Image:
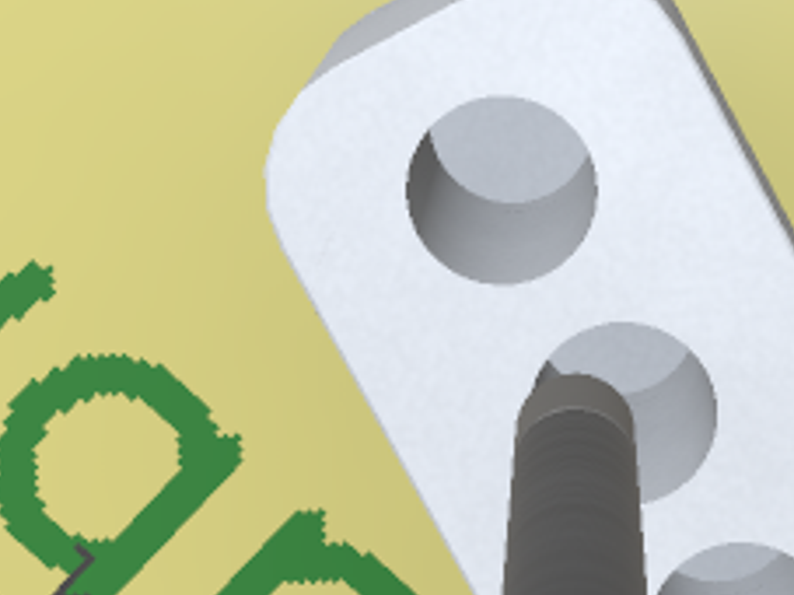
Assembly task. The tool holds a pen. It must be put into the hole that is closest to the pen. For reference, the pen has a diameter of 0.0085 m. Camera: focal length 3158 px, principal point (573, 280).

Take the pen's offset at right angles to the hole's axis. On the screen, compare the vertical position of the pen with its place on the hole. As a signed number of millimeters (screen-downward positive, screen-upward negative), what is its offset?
-2 mm
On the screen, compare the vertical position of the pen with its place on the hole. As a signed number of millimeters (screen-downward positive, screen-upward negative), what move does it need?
+2 mm
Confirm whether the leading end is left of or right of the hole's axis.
left
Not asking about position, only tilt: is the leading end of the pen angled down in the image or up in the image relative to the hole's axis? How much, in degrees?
0°
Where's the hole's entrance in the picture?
(622, 414)
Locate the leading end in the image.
(575, 428)
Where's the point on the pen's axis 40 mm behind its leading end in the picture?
(574, 583)
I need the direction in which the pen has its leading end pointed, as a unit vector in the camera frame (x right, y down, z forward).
[0.00, -0.18, 0.98]
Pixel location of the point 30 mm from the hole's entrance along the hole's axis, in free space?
(629, 516)
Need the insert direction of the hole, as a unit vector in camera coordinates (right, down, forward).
[0.00, -0.18, 0.98]
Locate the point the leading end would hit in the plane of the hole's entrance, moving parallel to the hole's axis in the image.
(575, 390)
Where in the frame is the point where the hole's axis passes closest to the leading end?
(625, 454)
